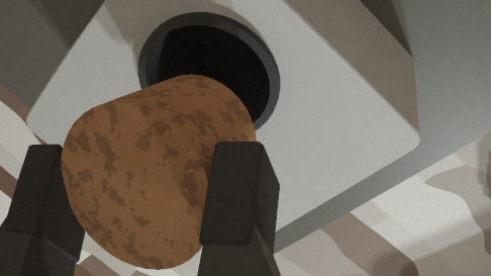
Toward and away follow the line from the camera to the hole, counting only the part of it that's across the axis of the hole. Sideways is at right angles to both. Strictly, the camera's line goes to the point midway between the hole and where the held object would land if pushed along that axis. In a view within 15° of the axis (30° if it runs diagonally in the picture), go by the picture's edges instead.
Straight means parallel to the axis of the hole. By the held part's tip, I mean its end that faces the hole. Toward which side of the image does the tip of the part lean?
Right
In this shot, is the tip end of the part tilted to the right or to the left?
It's tilted to the right.
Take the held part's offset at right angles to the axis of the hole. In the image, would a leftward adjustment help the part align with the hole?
Yes
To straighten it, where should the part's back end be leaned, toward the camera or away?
It should be leaned away from the camera.
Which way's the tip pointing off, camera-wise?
Away from the camera.
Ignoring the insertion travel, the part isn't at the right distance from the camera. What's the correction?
Bring it closer to the camera.
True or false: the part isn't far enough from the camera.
False
